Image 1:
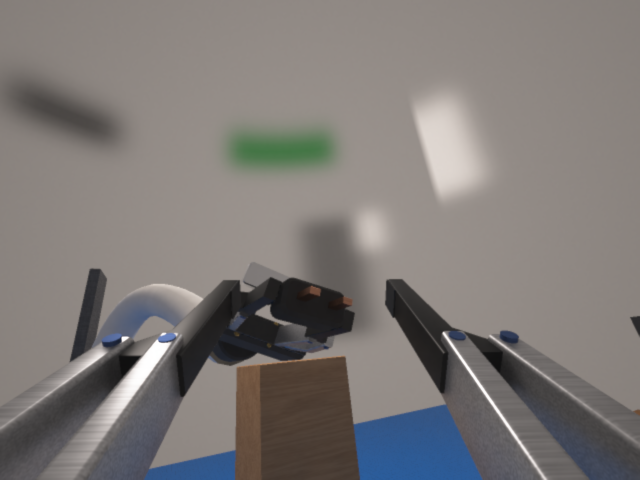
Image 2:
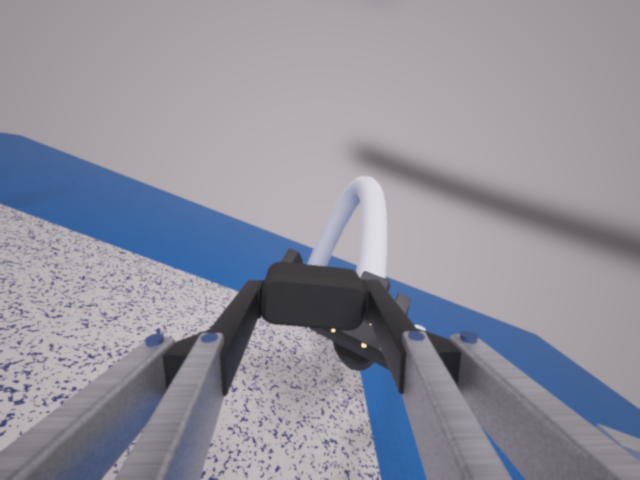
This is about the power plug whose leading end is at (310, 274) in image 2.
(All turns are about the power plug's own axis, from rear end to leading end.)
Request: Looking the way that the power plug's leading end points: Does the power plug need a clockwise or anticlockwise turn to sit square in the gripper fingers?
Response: Anticlockwise
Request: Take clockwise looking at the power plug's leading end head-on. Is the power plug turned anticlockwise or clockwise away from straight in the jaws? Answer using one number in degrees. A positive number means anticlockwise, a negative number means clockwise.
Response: 7
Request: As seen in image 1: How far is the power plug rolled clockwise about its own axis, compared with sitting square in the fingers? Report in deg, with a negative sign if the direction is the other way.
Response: -7
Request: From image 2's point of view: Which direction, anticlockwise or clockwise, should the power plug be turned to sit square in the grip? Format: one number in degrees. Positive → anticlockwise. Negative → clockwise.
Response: 7
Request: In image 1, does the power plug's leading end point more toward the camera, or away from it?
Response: Toward
